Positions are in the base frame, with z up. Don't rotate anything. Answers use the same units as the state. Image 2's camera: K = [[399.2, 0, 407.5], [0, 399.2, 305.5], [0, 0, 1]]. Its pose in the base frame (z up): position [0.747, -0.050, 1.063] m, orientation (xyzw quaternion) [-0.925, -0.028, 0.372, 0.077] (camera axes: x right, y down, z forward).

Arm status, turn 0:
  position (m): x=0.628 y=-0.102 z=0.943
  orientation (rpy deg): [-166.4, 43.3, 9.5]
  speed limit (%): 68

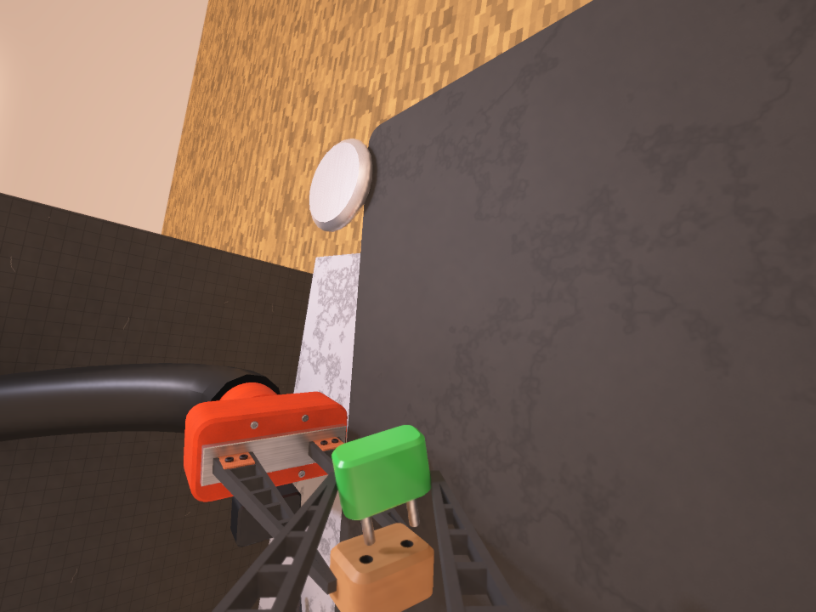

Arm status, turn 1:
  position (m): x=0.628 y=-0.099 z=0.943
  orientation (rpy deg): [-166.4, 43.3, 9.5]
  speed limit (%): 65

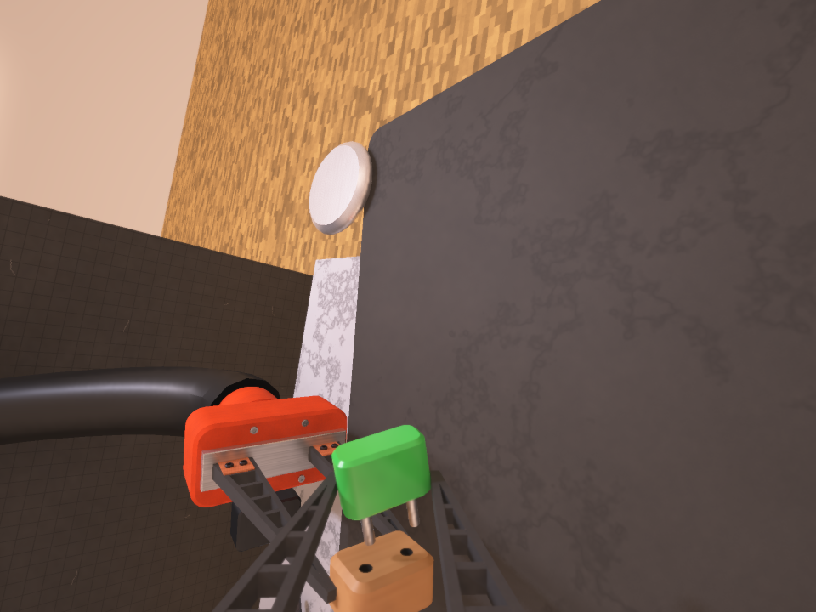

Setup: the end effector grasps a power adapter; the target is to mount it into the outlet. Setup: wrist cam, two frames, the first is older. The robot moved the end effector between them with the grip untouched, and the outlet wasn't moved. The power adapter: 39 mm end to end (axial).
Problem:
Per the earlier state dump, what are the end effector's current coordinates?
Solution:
x=0.628 y=-0.099 z=0.943
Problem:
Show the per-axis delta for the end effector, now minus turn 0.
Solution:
x=0.000 y=0.003 z=0.000
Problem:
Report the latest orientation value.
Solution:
[-166.4, 43.3, 9.5]
